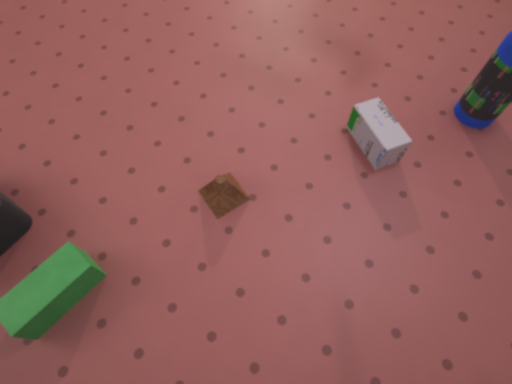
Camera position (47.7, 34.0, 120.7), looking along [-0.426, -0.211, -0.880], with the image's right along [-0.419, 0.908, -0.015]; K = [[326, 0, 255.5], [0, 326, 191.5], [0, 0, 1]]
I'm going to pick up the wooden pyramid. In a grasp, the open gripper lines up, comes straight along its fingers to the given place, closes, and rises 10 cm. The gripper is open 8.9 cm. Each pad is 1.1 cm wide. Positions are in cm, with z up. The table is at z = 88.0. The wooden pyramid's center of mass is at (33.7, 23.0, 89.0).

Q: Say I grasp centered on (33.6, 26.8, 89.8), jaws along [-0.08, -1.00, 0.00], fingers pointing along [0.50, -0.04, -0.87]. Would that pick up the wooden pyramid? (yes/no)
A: no
